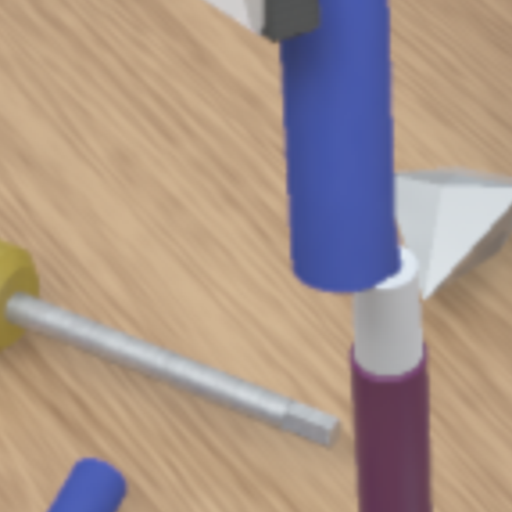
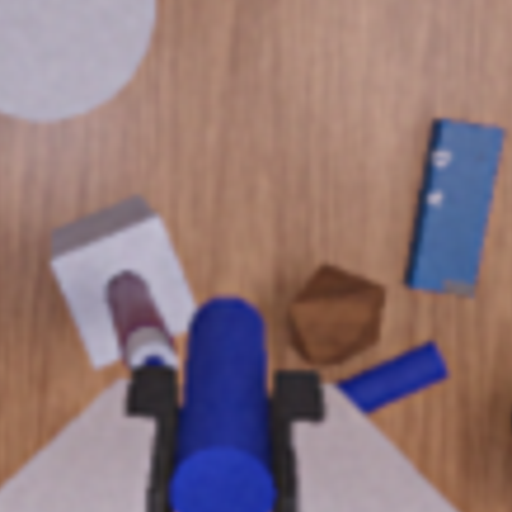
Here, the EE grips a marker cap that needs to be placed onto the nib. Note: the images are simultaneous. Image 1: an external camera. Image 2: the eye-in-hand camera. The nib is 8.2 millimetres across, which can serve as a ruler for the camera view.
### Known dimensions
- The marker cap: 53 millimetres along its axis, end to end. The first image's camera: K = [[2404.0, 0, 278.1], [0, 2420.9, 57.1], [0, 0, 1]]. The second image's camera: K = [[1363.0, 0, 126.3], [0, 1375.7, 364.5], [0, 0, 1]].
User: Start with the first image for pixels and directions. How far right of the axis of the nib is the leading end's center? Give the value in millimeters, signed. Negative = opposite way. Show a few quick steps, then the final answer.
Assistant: Leading end at [344, 267], nib at [382, 206]
Gap along the axis ≈ 1.9 mm
Pushed straight on, it lands at [345, 279]
Its miss has a component of 40.7 px left
Scale that way ≈ 9.06 px/mm
Offset = 40.7 / 9.06 = 4.5 mm
So: -4.5
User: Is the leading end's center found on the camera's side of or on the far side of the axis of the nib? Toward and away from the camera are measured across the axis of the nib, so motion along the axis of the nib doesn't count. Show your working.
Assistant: The first image: leading end at [344, 267], nib at [382, 206]
The second image: leading end at [226, 331], nib at [158, 378]
Let g be the gap along the axis, d the offset away from the first image's camera, and s the offset to the right in the first image
s ≈ -4.5 mm
In the first image it looks -6.3 mm out along the axis: 0.74 g + 0.67 d + 0.01 s = -6.3
In the second image it looks 11.8 mm across the axis (right is positive): -0.79 d - 0.61 s = 11.8
Solving: g = 1.9 mm, d = -11.5 mm
So: camera's side
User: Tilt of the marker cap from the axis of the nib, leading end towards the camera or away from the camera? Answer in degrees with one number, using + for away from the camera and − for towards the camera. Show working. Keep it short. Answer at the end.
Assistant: Leading end at [344, 267]
30 mm back along its center line: [333, 13]
If it were straight, that would be at [332, 48]
The difference has a component of 40.0 px away from the camera
At about 6.09 px/mm, that's 40.0 / 6.09 = 6.6 mm
Its back end leans asin(6.6 / 30) = 13° that way, so its leading end points towards the camera
So: -13
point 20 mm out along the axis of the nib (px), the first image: [376, 66]
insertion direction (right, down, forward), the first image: [0.06, 0.78, 0.62]
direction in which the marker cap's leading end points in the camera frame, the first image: [0.05, 0.90, 0.44]
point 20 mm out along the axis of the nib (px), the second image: [168, 407]
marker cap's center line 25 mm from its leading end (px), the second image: [224, 396]
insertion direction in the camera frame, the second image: [-0.05, -0.19, 0.98]
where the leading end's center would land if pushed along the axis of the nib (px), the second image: [224, 329]
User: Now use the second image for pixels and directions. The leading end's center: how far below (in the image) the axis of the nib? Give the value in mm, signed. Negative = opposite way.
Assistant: -7.3
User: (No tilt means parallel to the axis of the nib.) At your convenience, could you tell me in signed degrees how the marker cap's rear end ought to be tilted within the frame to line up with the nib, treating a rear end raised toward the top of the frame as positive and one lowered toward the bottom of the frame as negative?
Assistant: +10°
